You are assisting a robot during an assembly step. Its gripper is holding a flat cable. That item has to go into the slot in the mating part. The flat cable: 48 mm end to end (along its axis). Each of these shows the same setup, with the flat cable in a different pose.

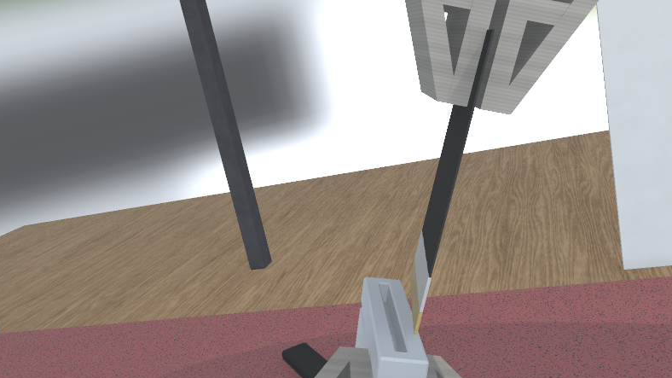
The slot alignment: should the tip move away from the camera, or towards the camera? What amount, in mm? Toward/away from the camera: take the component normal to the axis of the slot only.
6 mm towards
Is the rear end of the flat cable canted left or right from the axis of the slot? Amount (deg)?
5.1 deg right
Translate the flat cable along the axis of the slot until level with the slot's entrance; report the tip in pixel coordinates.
(412, 303)

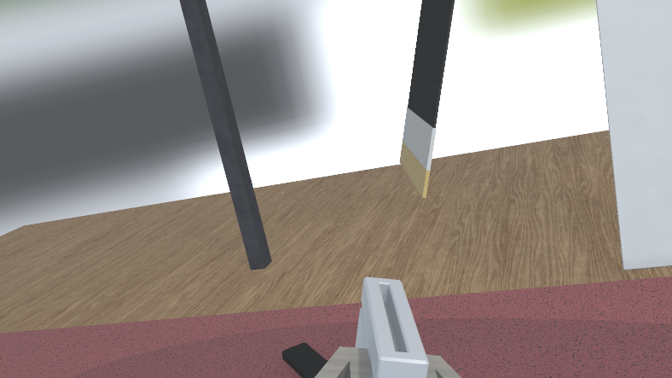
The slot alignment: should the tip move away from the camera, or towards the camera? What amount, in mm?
0 mm
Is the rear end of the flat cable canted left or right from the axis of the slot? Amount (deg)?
0.0 deg
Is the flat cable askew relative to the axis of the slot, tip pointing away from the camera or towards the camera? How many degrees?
0.0 deg
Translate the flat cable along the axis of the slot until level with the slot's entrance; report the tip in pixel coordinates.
(392, 312)
